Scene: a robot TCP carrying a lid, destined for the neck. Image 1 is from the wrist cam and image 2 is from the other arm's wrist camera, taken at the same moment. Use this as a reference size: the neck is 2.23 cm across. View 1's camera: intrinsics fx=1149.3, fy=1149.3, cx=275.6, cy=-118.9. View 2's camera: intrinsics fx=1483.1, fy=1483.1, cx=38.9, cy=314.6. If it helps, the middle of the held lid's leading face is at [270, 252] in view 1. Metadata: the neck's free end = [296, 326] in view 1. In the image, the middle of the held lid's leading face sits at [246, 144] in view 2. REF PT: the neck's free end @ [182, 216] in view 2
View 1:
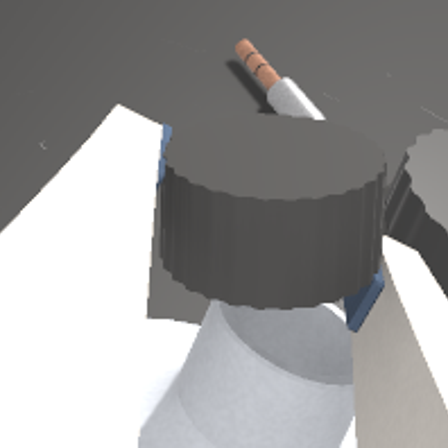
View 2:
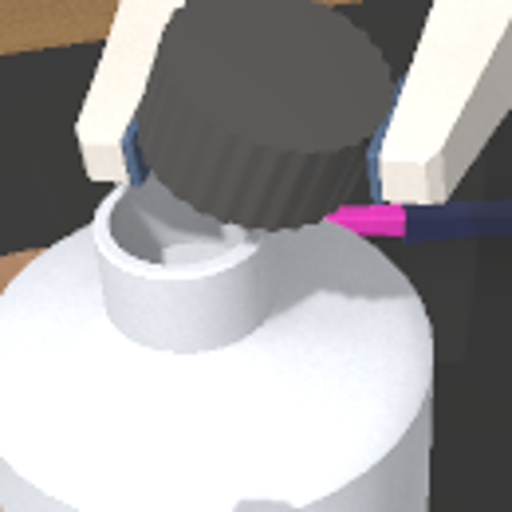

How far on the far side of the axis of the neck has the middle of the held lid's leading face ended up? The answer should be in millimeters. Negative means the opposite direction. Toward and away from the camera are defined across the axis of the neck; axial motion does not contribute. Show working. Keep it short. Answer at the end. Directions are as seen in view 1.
View 1: leading end at [270, 252], neck at [296, 326]
View 2: leading end at [246, 144], neck at [182, 216]
Let g be the gap along the axis, d the offset away from view 1's camera, and s the offset to the right in view 1
s ≈ -6.7 mm
In view 1 it looks 6.1 mm out along the axis: 0.89 g + 0.46 d + 0.01 s = 6.1
In view 2 it looks 7.5 mm out along the axis: 0.77 g - 0.5 d + 0.39 s = 7.5
Solving: g = 9.7 mm, d = -5.3 mm
So: -5.3
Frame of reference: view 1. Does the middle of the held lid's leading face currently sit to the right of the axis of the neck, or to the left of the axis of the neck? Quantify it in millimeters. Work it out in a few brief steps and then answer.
Leading end at [270, 252], neck at [296, 326]
Gap along the axis ≈ 9.7 mm
Pushed straight on, it lands at [240, 320]
Its miss has a component of 54.3 px left
Scale that way ≈ 8.1 px/mm
Offset = 54.3 / 8.1 = 6.7 mm
So: Left, 6.7 mm
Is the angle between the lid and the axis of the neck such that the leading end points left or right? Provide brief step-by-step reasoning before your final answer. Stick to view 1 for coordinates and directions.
Leading end at [270, 252]
10 mm back along its center line: [273, 175]
If it were straight, that would be at [302, 181]
The difference has a component of 29.0 px left
At about 8.34 px/mm, that's 29.0 / 8.34 = 3.5 mm
Its rear end leans asin(3.5 / 10) = 20° that way, so its leading end points right
So: Right
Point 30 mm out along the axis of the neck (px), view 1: [392, 119]
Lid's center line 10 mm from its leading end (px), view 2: [271, 83]
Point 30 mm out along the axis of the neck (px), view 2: [158, 5]
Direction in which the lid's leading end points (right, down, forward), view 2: [-0.17, 0.60, 0.78]
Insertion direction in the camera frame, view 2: [0.15, 0.73, 0.67]
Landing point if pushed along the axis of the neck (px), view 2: [251, 208]
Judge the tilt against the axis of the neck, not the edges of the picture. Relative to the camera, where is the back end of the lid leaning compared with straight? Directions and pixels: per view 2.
Toward the camera
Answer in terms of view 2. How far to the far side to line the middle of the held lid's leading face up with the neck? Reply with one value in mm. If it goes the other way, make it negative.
-0.3
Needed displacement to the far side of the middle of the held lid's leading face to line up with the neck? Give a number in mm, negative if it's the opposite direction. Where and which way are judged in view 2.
-0.3
